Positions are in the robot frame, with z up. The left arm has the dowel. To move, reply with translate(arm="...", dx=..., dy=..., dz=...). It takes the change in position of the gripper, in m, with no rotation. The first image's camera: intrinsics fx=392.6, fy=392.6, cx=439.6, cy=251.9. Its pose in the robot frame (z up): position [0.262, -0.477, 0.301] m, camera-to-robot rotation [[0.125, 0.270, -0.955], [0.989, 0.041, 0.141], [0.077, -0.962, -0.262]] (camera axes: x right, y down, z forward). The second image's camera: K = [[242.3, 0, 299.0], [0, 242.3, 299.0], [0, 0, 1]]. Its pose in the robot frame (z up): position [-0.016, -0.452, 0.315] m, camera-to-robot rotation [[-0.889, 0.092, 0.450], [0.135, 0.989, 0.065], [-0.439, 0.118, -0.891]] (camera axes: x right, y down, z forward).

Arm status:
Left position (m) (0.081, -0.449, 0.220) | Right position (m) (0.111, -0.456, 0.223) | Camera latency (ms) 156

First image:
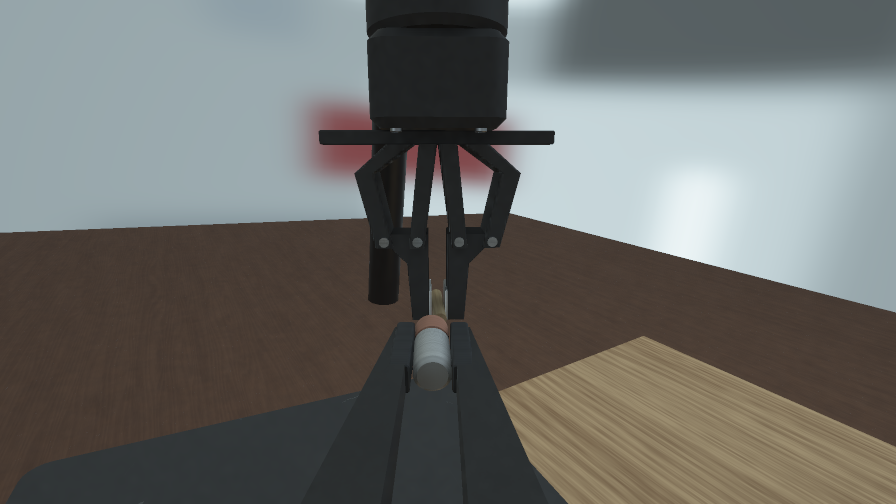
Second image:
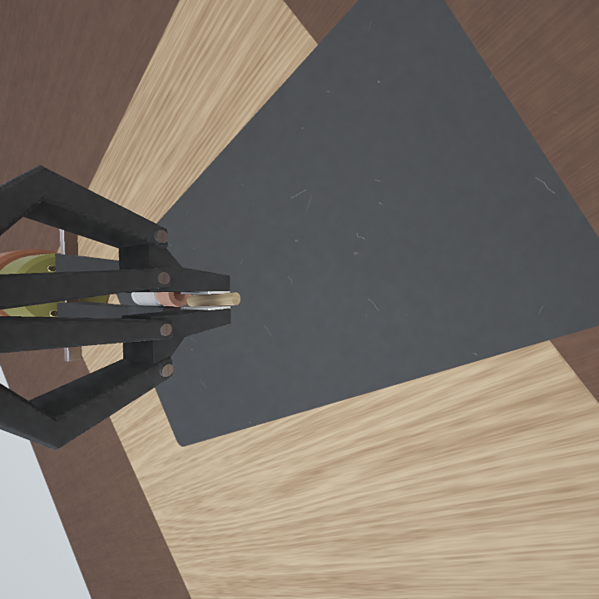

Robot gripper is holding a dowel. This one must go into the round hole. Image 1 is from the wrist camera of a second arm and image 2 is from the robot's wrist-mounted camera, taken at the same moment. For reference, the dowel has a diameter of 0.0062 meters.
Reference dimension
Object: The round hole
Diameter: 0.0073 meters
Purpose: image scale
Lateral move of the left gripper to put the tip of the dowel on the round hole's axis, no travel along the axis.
translate(arm="left", dx=0.000, dy=-0.004, dz=-0.001)

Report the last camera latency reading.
156 ms

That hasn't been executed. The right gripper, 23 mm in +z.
translate(arm="right", dx=0.000, dy=0.000, dz=0.023)
